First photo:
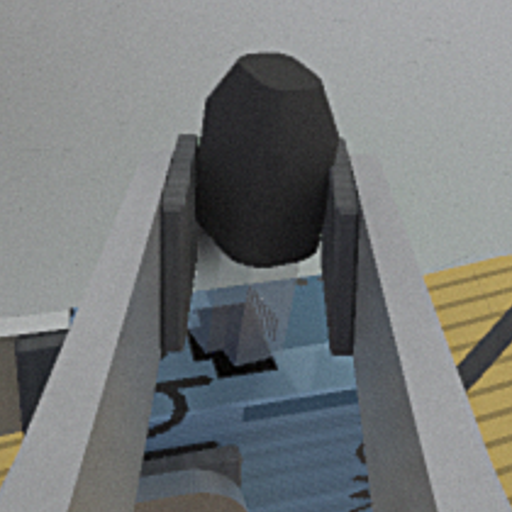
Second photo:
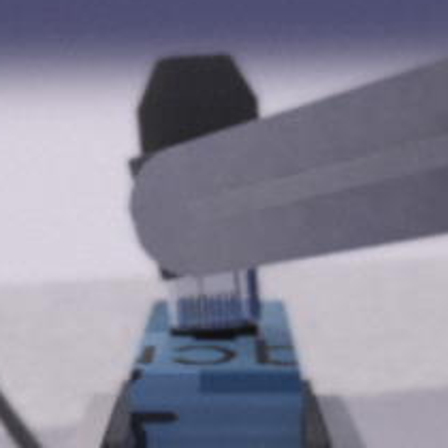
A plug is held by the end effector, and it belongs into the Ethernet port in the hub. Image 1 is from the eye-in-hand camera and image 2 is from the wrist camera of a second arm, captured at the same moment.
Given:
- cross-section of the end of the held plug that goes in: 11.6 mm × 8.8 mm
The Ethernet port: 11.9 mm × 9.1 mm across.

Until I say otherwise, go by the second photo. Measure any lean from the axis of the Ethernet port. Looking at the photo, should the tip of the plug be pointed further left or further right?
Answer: It should be pointed further left.
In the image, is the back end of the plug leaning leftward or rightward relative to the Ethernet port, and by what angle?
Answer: Leftward, 5°
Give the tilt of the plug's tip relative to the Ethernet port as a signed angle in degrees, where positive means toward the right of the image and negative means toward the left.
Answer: +5°
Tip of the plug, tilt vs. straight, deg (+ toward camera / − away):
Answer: 7°
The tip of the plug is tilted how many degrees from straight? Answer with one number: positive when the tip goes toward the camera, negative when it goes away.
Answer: +7°
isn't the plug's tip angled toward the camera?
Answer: yes
